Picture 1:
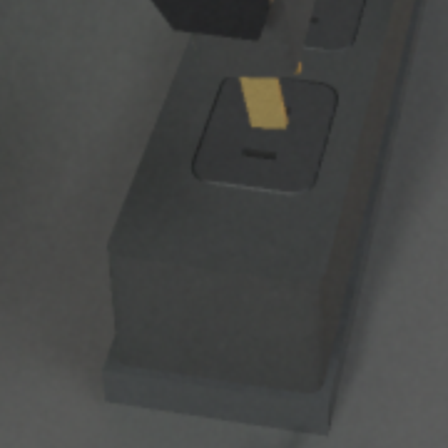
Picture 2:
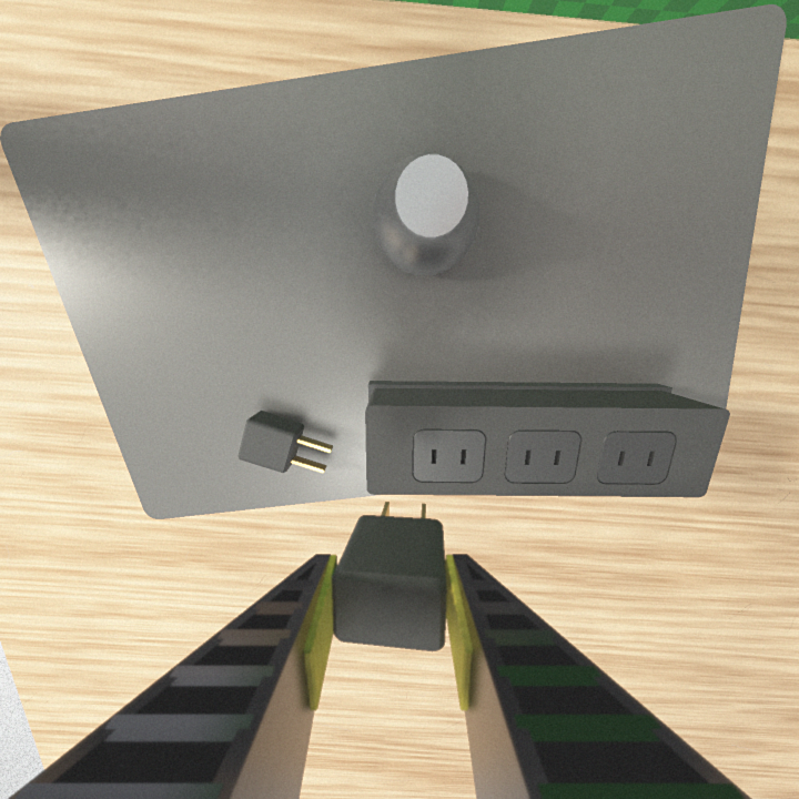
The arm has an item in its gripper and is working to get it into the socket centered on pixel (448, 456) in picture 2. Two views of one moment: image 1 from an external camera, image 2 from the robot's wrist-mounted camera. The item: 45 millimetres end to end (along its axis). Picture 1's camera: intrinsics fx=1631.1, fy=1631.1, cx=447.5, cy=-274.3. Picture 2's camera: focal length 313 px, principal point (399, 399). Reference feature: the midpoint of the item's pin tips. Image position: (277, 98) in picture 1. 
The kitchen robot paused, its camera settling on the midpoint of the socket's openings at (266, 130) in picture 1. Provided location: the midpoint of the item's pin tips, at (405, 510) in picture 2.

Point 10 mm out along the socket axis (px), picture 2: (452, 467)
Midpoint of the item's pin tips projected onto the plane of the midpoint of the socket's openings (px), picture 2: (404, 470)
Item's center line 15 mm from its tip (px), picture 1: (264, 42)
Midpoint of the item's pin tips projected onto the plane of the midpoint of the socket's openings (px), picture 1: (278, 207)
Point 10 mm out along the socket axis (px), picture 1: (266, 94)

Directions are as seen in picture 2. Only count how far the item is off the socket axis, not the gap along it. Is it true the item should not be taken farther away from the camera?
Yes

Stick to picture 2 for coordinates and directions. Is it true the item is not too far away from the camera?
No

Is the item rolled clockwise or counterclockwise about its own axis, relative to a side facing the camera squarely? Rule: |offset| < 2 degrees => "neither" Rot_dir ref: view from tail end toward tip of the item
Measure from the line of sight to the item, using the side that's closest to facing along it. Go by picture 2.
Counterclockwise
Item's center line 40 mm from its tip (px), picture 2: (390, 599)
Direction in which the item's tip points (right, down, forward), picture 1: [0.08, 0.80, 0.60]

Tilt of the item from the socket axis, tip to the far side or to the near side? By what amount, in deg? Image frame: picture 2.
Far side, 7.8 degrees

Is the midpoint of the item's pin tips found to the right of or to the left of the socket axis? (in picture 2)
Left

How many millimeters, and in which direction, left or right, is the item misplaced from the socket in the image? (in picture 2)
20.0 mm, left

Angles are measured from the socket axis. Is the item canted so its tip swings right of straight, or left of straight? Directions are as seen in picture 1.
Right

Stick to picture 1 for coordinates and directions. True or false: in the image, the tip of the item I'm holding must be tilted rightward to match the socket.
False
